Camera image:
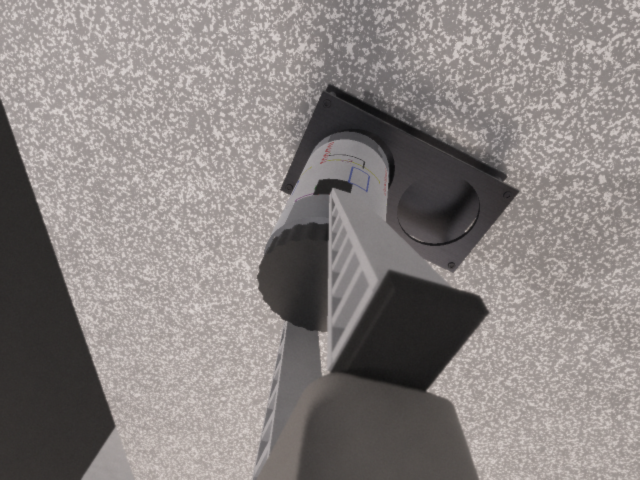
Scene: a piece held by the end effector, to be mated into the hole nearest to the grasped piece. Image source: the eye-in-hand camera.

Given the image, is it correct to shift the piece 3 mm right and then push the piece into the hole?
No. Swing the piece's back end 5 deg toward the camera, pivoting on its leading end. Then make that move, and push it straight in.
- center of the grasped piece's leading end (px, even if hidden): (348, 169)
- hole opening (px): (353, 170)
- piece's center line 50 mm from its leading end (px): (338, 206)
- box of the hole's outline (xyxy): [313, 128, 394, 207]
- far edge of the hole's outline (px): (345, 206)
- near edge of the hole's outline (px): (362, 129)
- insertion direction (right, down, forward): [0.14, -0.49, 0.86]
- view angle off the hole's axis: 20 deg
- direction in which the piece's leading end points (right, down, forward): [0.17, -0.56, 0.81]
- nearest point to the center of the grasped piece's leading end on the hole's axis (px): (353, 171)
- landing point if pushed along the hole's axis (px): (348, 168)
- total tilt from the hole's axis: 5 deg
